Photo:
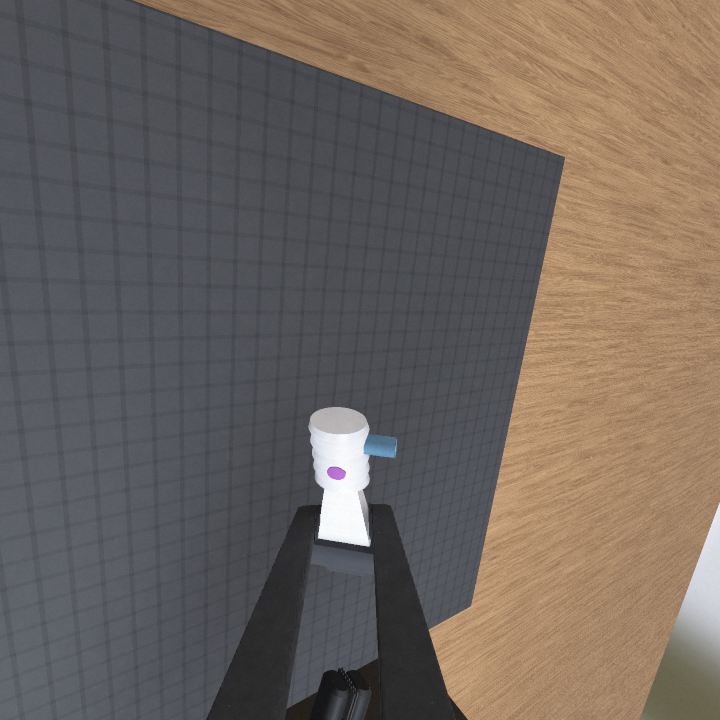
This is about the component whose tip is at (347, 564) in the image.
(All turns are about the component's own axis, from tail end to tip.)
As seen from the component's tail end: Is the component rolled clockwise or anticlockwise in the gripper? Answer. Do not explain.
clockwise
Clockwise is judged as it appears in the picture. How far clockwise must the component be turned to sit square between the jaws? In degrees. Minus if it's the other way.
-10.9
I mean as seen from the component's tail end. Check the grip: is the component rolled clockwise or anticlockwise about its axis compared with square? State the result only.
clockwise
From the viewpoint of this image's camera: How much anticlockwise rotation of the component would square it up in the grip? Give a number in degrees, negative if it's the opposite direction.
10.9
